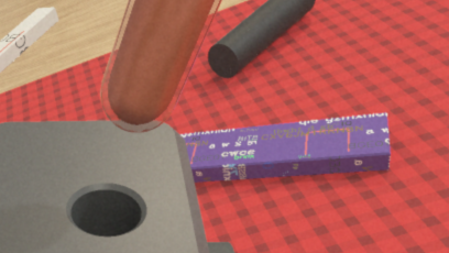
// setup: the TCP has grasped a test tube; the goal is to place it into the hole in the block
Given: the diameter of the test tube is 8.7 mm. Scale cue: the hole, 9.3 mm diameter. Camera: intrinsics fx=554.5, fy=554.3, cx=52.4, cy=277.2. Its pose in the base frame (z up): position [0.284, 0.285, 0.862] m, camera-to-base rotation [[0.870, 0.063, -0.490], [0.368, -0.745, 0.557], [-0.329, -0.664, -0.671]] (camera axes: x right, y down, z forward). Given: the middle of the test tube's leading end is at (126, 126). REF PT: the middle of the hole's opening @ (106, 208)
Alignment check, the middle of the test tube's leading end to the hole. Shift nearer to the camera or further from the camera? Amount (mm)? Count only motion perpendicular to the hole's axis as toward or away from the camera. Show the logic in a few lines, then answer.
Tip at (126, 126), hole at (106, 208)
Gap along the axis ≈ 11.7 mm
Pushed straight in, it lands at (120, 202)
Its miss has a component of 7.1 px further from the camera
Scale that way ≈ 5.03 px/mm
Offset = 7.1 / 5.03 = 1.4 mm
=> 1.4 mm nearer
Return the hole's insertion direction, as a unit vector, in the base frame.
[-0.29, -0.06, -0.95]
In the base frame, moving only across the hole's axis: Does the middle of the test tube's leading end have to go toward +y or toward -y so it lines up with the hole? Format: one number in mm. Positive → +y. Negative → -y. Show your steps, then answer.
Move to the right ≈ -1.8 mm, along [0.92, 0.26, -0.30]
Move further from the camera ≈ -1.4 mm, along [-0.27, 0.96, 0.02]
y: -1.8 × 0.26 + -1.4 × 0.96 = -1.8 mm
=> -1.8
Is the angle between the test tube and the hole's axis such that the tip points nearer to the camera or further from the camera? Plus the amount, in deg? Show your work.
If it were straight, the test tube would be seen about 57° from end-on
It's seen about 63° from end-on
Its tail end leans 63 - 57 = 6° further from the camera, so its tip points nearer to the camera
=> 6 deg nearer
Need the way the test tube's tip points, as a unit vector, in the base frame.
[-0.50, -0.21, -0.84]
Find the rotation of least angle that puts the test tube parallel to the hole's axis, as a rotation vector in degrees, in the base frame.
[9, -14, -2]
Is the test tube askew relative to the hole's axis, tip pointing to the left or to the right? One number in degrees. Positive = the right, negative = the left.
-15
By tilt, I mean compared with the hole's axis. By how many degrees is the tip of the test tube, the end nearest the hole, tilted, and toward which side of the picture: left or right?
15° to the left
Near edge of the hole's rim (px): (104, 233)
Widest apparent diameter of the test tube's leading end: 34 px
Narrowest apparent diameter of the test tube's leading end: 16 px
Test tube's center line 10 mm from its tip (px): (158, 42)
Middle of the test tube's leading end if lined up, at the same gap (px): (110, 132)
